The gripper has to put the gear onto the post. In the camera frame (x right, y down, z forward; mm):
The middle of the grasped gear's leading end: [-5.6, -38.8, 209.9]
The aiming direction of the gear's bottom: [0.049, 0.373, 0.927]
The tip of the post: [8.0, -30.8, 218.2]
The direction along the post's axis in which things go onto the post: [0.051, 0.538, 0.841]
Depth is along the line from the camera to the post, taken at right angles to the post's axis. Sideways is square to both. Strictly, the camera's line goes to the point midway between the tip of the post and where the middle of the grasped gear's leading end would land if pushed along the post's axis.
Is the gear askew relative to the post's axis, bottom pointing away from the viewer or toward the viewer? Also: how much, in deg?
11° away
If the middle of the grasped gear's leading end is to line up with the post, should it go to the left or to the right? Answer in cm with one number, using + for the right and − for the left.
1.29
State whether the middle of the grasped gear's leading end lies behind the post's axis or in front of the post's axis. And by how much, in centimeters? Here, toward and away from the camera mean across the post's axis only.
0.29 cm behind
